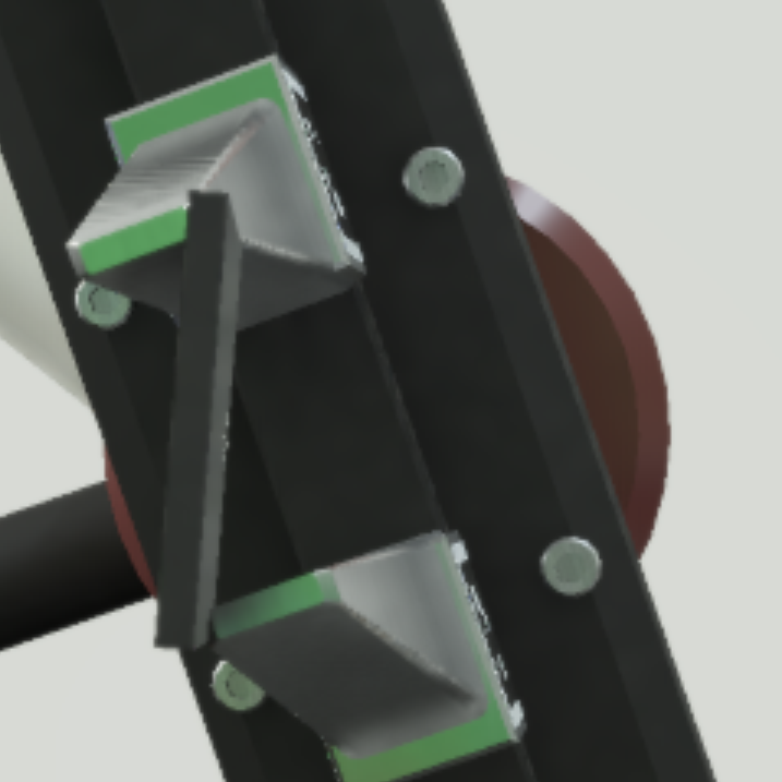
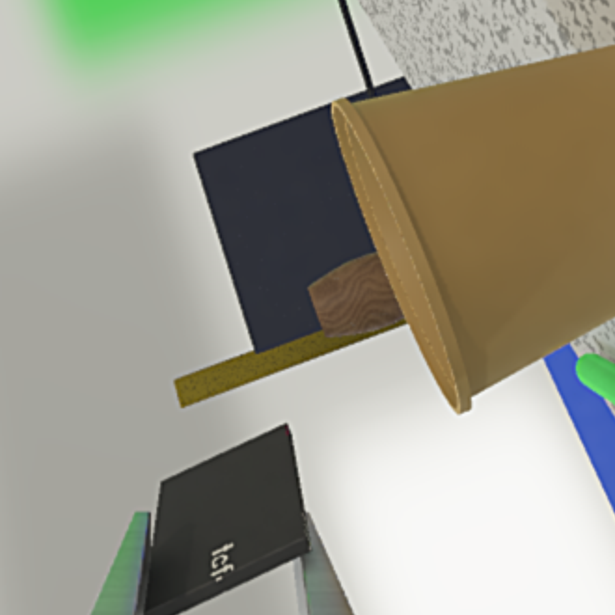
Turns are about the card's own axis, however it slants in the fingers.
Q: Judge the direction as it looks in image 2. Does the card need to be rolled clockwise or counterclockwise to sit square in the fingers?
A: Clockwise

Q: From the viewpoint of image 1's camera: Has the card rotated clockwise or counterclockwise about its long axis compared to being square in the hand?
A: Clockwise

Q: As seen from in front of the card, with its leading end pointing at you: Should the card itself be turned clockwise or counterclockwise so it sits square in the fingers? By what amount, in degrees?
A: Counterclockwise, 24.0°
